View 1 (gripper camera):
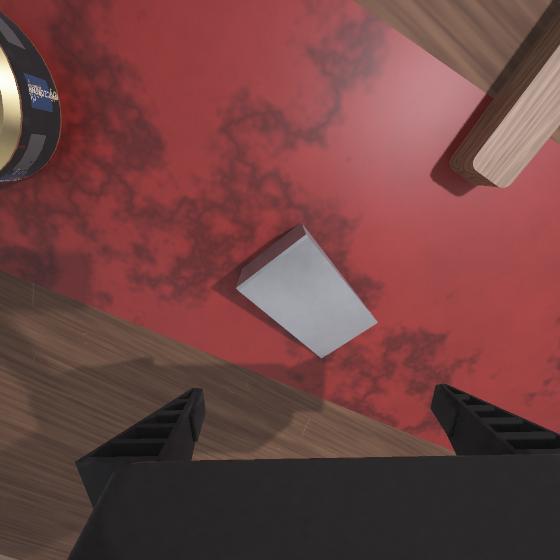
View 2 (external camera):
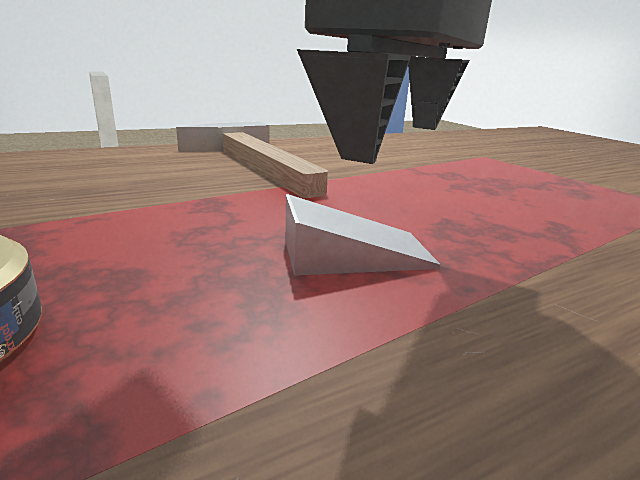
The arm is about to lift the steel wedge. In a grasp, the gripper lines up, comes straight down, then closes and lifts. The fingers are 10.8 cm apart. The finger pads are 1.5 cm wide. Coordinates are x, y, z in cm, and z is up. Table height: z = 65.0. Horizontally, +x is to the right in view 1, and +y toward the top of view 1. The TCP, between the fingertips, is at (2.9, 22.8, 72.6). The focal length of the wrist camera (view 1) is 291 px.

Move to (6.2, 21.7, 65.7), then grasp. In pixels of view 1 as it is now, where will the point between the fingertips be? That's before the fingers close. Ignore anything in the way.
(351, 336)

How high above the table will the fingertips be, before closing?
0.7 cm

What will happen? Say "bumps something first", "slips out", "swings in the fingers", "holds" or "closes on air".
slips out

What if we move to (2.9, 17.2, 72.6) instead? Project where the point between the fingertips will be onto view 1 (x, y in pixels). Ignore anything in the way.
(313, 477)

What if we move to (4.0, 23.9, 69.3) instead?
(331, 339)

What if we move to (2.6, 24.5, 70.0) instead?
(308, 336)

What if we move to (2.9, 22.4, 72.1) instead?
(317, 398)

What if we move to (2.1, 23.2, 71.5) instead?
(301, 375)

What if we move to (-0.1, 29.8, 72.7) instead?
(249, 257)

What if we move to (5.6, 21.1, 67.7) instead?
(349, 362)
